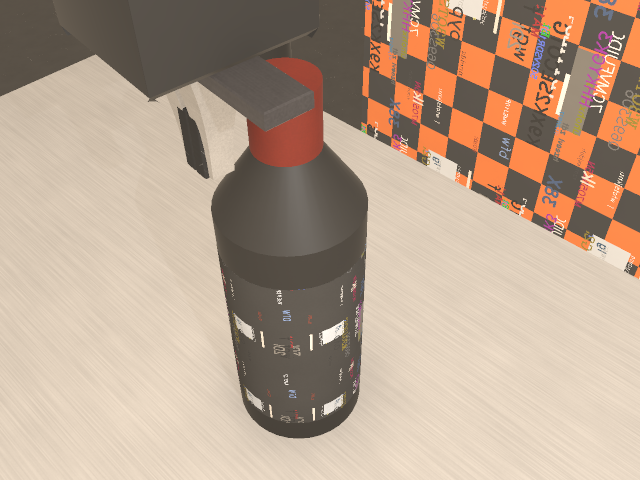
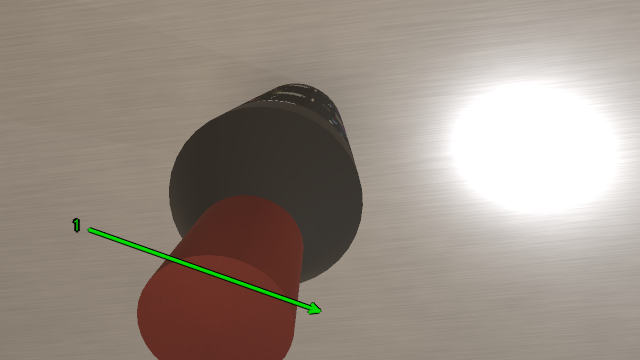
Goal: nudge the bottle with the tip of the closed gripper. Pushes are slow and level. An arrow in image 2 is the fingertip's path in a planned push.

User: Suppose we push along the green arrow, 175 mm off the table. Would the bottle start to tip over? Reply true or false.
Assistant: true
